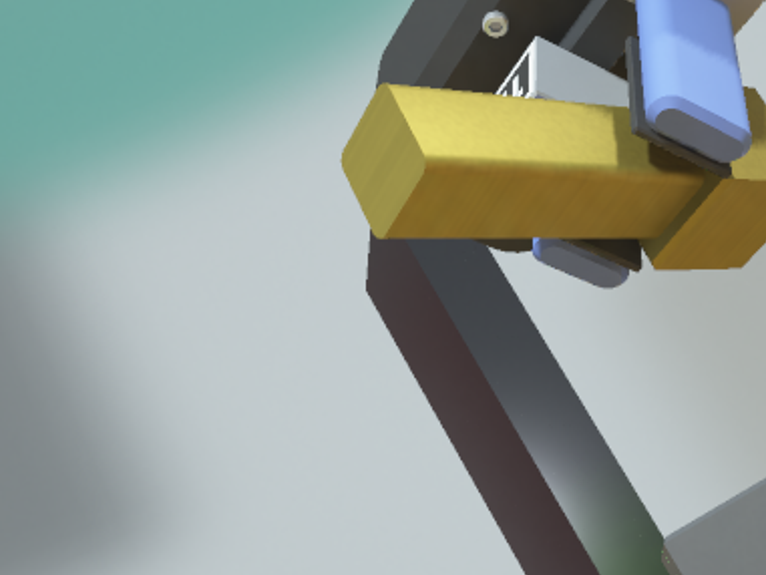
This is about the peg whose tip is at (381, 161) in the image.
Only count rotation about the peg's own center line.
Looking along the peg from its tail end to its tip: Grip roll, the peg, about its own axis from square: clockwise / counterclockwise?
Clockwise
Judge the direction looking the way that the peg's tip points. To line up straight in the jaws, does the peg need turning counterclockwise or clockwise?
Counterclockwise
